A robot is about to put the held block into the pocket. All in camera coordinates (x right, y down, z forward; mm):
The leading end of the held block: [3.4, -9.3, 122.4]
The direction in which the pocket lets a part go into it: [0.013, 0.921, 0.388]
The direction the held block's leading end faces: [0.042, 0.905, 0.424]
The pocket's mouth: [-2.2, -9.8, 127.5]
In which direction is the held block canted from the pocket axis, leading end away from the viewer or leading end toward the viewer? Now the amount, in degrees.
Away, 2°
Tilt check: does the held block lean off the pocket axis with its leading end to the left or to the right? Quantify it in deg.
Right, 2°
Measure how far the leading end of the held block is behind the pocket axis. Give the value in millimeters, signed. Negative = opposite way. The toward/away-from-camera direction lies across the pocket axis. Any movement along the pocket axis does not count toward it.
-4.9
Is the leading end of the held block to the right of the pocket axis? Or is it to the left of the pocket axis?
Right
